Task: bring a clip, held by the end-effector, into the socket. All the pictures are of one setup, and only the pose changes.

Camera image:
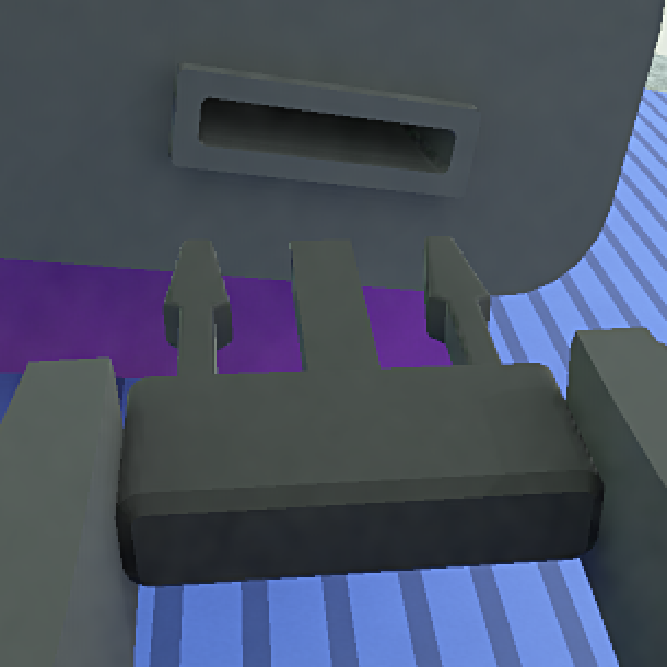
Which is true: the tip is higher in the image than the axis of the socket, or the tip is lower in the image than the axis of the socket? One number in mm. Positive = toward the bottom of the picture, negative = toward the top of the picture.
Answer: 3.1
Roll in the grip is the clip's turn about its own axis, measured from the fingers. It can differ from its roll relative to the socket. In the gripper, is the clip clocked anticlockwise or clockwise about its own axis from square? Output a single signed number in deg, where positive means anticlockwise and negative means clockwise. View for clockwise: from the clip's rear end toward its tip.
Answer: -1.6
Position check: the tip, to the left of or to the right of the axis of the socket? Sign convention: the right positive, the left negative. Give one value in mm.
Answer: -6.7
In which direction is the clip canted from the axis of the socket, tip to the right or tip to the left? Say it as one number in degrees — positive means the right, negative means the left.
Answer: 8.4
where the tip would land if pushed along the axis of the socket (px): [271, 173]
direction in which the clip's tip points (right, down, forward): [-0.18, -0.59, 0.79]
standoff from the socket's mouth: 23.7 mm

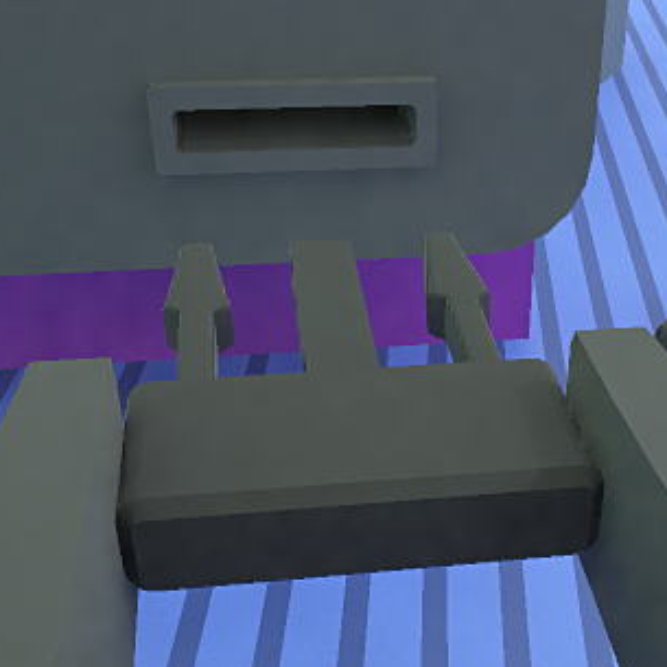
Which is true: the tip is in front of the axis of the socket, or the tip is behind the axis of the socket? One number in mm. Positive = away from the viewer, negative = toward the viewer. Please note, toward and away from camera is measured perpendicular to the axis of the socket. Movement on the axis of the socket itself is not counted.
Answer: 0.0
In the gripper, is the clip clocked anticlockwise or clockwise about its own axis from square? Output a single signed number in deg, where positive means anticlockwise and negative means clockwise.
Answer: 0.0
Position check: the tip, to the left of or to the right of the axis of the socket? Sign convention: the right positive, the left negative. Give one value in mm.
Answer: 0.0
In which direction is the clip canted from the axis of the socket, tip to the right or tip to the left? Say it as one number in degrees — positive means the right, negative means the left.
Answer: 0.0
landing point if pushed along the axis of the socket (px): [296, 129]
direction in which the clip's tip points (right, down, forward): [-0.18, -0.59, 0.79]
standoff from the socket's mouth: 36.3 mm

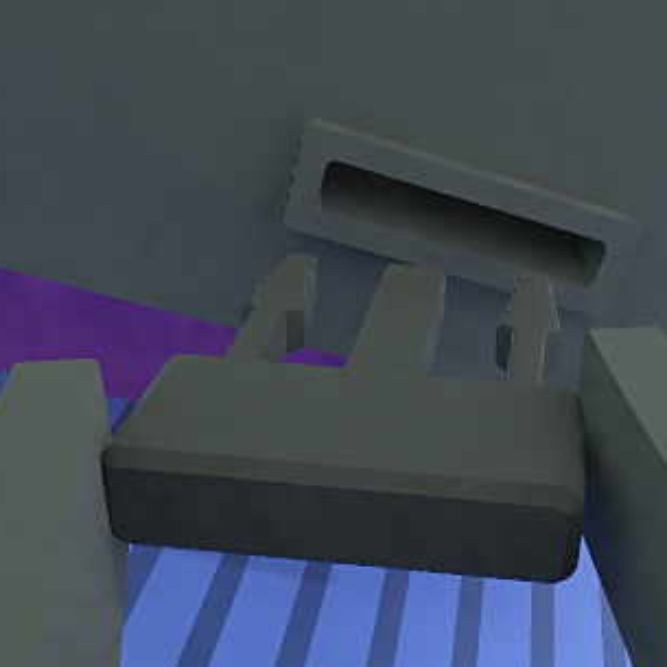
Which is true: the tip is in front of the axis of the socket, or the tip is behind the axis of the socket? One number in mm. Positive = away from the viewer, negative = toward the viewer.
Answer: 3.6
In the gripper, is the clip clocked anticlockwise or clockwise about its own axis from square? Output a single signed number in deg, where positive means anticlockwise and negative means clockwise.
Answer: -2.6
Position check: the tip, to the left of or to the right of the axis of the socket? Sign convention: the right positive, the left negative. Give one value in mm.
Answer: -5.4
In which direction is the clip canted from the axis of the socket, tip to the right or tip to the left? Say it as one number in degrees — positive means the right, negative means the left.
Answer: 9.2
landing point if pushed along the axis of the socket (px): [415, 271]
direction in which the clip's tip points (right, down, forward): [0.08, -0.53, 0.85]
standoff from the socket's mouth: 3.5 mm

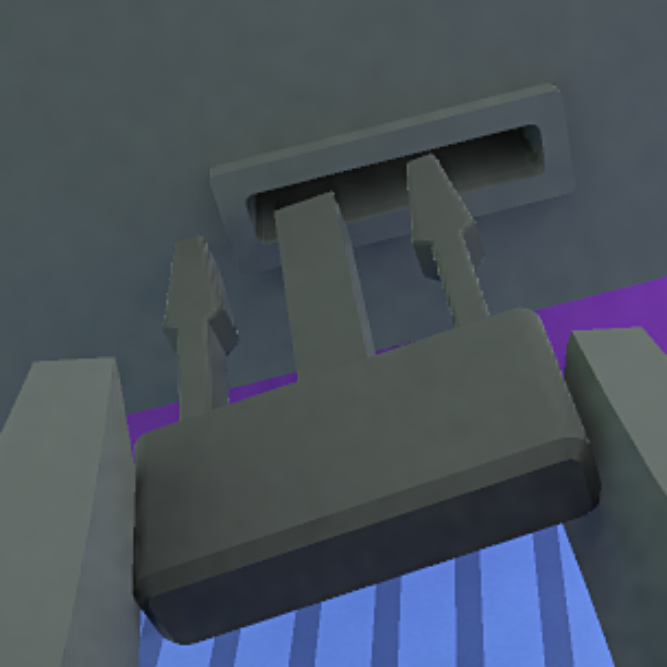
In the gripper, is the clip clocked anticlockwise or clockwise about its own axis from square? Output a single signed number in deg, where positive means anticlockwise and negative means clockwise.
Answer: 18.1
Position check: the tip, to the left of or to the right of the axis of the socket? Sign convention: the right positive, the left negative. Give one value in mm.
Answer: -8.4
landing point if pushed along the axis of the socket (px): [308, 203]
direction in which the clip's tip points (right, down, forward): [-0.19, -0.69, 0.70]
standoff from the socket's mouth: 3.6 mm

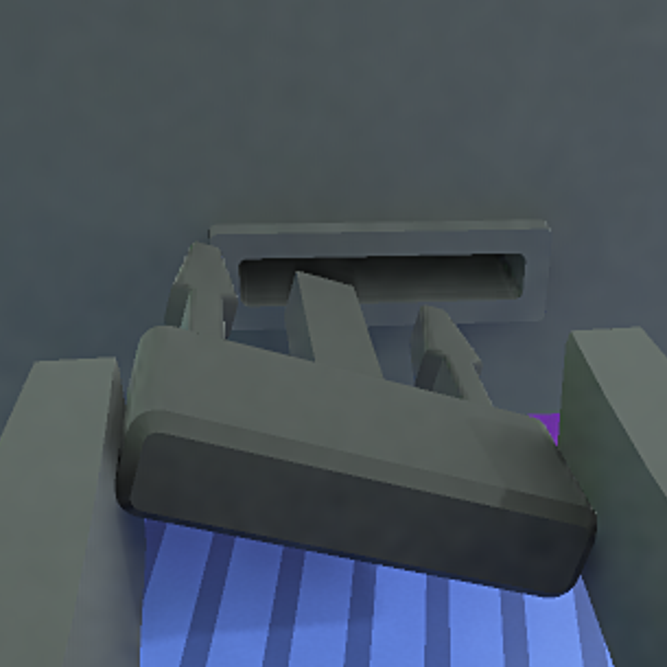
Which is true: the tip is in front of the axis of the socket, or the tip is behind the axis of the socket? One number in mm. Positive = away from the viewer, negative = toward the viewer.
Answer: -1.5
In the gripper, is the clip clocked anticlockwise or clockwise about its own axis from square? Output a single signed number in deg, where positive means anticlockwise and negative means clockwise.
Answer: -19.0
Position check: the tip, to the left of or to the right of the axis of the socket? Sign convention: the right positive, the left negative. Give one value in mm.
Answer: -6.6
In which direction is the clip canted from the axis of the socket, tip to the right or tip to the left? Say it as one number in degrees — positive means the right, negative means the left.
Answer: -1.8
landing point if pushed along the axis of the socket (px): [315, 279]
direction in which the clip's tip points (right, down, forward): [-0.19, -0.49, 0.85]
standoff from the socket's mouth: 4.2 mm

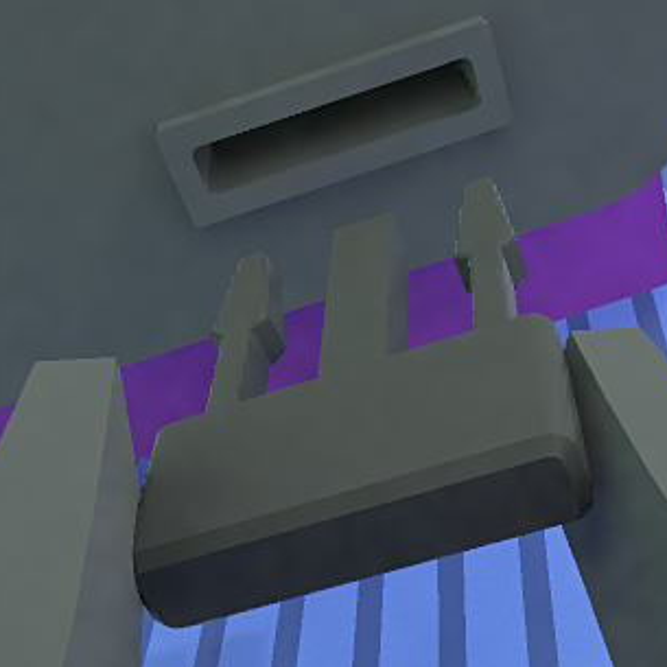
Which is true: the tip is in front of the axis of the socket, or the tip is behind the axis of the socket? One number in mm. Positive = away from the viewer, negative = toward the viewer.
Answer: 6.8
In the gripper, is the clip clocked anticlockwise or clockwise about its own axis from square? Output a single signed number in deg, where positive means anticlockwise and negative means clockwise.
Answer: 20.6
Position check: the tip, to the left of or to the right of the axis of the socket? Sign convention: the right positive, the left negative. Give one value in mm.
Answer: 0.3
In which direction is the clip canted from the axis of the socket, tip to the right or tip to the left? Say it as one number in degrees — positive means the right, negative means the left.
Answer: 8.4
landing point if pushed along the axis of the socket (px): [358, 194]
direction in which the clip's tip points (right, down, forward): [-0.04, -0.65, 0.76]
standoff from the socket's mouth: 11.1 mm

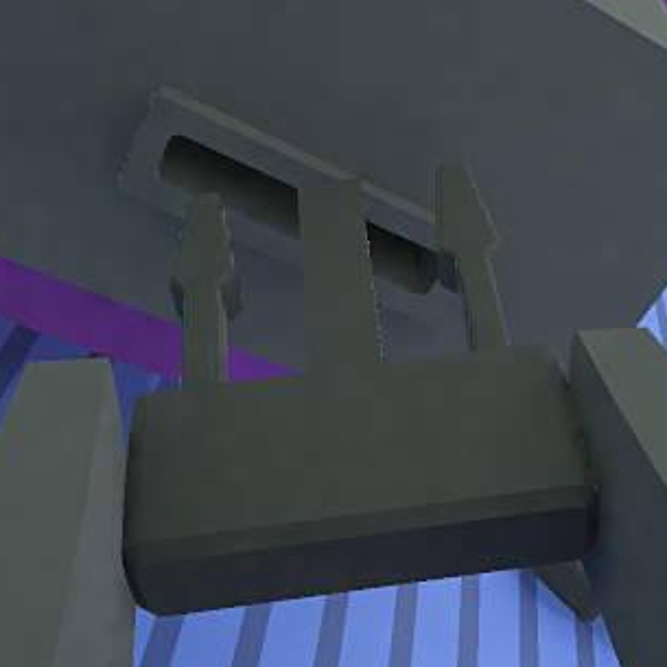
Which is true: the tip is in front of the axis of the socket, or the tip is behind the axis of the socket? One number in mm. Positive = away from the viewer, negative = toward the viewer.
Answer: -3.7
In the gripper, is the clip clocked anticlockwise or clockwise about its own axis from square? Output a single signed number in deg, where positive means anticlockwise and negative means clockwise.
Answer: 6.6
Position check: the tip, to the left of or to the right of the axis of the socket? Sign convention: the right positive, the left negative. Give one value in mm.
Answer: 2.3
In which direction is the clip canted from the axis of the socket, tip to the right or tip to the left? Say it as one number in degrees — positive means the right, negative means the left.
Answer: -1.4
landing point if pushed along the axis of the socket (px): [330, 182]
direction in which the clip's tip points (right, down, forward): [-0.13, -0.74, 0.66]
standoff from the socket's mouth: 3.3 mm

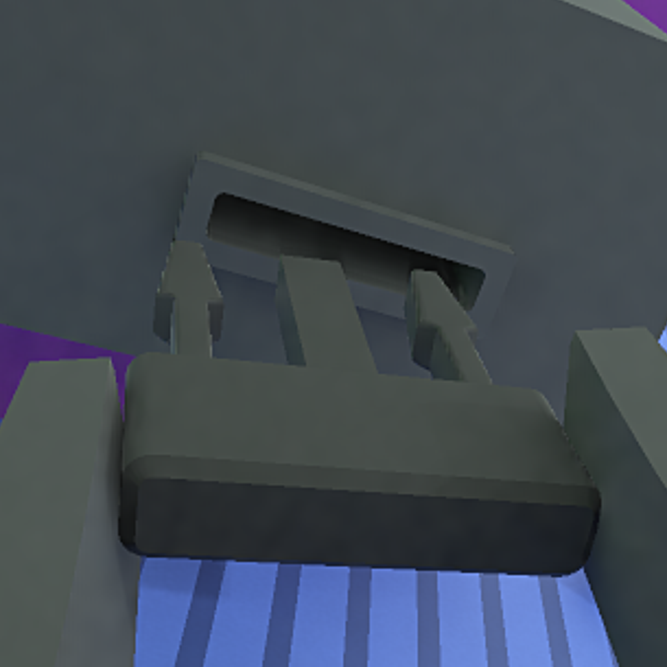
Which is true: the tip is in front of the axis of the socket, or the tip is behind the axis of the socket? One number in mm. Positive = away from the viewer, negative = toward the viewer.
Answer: -1.8
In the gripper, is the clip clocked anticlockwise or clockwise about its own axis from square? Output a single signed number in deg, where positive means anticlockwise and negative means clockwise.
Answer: -11.0
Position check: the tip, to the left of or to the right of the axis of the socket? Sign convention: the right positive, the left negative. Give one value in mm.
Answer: -4.6
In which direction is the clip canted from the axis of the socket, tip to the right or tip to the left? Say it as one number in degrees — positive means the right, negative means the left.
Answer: -1.5
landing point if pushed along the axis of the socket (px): [300, 248]
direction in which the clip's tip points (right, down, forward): [-0.22, -0.54, 0.81]
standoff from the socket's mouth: 7.3 mm
